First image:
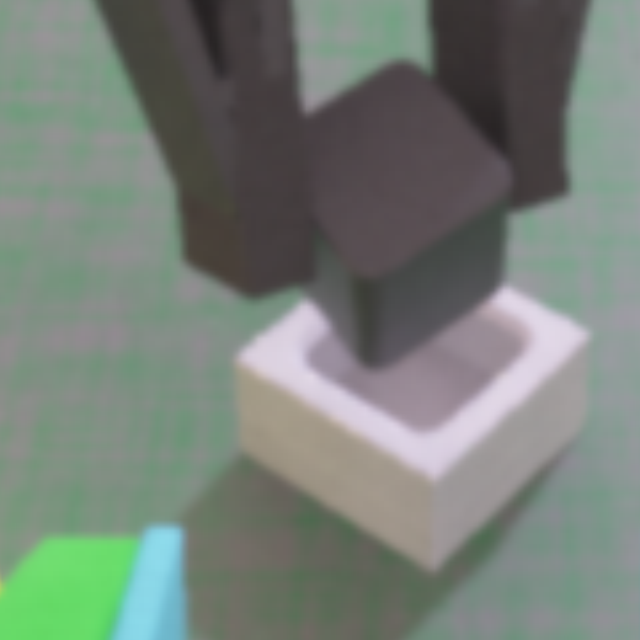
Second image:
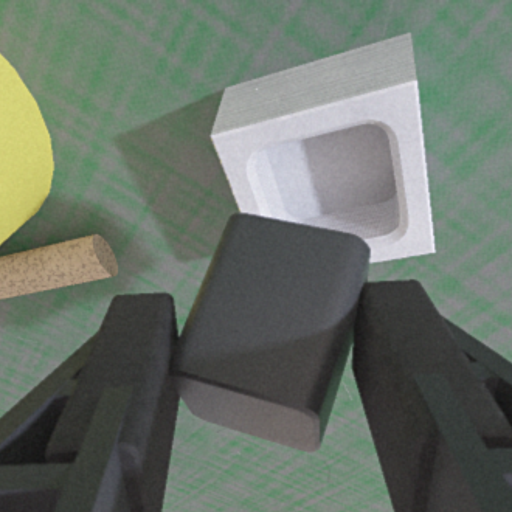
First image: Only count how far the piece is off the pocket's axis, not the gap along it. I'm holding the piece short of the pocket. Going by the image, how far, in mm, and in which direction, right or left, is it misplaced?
3 mm, left

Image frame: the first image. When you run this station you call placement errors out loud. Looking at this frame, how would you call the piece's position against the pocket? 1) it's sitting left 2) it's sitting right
1

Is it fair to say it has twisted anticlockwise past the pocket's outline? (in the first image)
No

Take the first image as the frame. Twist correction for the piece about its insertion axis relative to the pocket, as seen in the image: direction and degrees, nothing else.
counterclockwise 15°

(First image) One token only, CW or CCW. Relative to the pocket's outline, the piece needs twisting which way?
CCW

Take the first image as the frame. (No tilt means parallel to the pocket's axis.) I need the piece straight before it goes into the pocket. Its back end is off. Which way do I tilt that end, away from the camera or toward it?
Away from the camera.

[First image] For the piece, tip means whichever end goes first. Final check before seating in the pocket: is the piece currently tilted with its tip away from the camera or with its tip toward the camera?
It is tilted with its tip 22° away from the camera.

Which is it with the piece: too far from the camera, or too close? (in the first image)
Too close to the camera, 3 mm.

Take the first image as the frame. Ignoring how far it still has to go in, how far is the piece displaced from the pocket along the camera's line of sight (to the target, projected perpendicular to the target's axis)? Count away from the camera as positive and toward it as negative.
-3 mm
